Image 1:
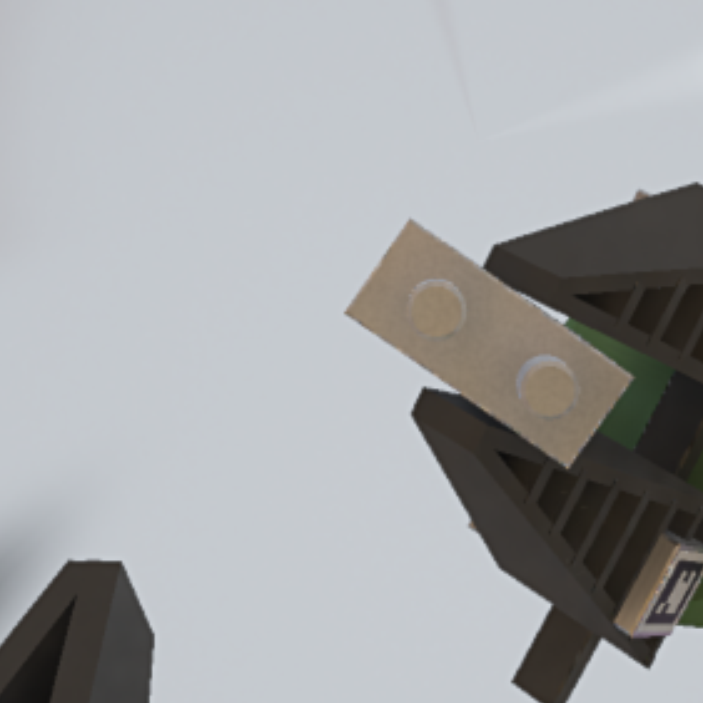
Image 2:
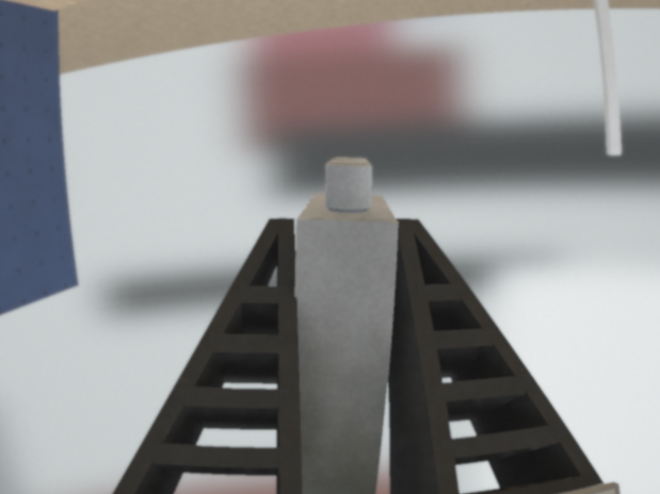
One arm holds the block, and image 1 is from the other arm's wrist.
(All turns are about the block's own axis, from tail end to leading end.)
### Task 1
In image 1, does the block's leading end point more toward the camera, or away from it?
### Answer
Toward
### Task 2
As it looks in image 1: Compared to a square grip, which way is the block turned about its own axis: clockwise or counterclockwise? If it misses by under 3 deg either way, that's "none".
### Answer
Clockwise
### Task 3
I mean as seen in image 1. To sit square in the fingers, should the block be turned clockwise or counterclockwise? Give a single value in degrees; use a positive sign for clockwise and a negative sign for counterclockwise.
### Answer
-9
